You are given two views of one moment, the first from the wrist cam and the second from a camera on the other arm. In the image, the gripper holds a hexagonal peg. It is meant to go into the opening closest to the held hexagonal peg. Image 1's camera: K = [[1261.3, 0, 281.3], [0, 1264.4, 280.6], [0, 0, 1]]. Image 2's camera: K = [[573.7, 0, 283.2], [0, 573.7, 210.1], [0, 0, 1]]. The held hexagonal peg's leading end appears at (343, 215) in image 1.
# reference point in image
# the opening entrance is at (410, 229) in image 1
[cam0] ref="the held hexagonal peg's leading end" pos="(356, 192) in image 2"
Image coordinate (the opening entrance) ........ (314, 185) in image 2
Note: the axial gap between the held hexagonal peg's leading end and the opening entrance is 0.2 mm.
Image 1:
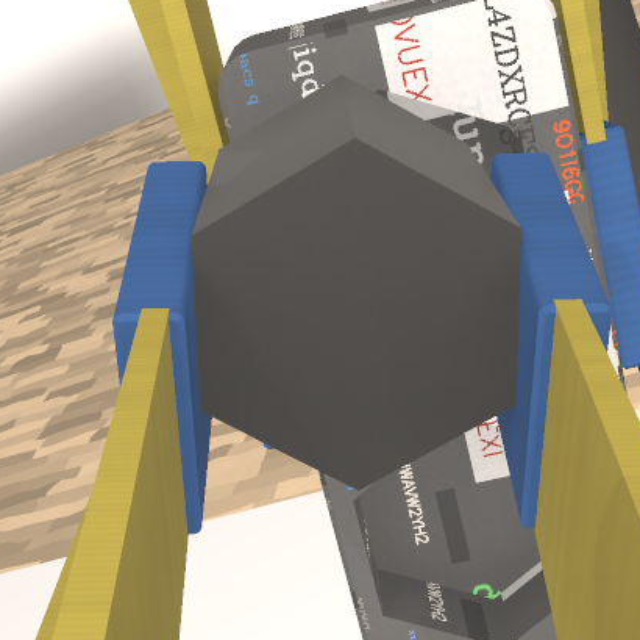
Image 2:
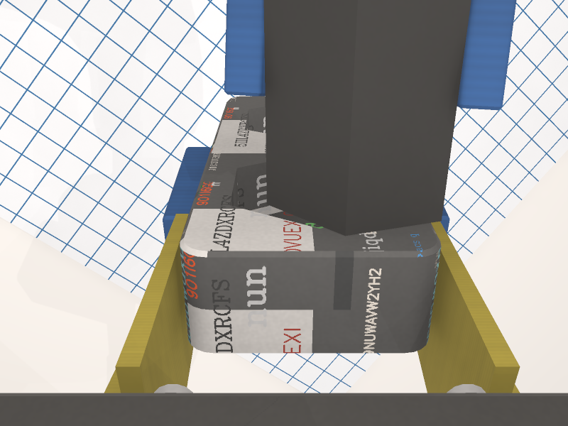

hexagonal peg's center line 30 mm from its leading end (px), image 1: (352, 289)
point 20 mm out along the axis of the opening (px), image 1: (425, 276)
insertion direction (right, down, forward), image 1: [0.02, -0.30, 0.95]
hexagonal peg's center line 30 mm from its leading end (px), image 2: (367, 24)
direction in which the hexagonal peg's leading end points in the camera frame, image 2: [0.00, 0.90, 0.44]
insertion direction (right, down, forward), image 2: [0.00, 0.90, 0.44]
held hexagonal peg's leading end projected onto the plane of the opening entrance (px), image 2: (356, 193)
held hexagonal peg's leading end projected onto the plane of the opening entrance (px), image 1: (343, 215)

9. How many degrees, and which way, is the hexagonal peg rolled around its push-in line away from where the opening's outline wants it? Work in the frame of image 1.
13° clockwise.

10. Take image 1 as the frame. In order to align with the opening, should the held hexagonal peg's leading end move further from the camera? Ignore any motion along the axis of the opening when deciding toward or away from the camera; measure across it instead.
yes

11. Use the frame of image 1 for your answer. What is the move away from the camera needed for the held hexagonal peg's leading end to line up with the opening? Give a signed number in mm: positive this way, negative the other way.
+3.6

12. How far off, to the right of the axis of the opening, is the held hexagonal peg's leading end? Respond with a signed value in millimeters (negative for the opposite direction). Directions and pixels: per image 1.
-7.7

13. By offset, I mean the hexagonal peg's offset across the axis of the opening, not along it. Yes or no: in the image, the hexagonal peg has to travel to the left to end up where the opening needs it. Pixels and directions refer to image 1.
No
